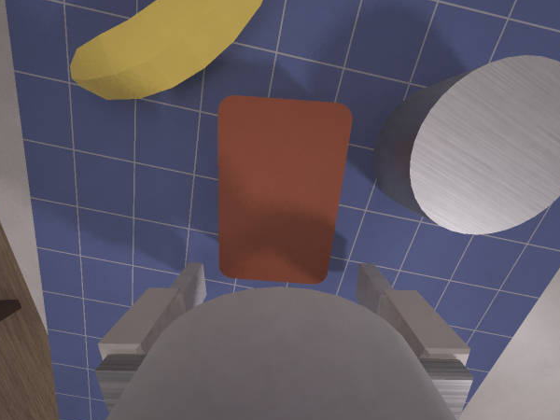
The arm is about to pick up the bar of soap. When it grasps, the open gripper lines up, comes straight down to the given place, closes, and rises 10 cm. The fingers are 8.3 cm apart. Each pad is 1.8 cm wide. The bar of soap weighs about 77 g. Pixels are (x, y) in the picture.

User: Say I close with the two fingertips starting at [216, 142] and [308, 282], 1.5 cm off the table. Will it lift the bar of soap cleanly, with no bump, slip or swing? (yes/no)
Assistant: no
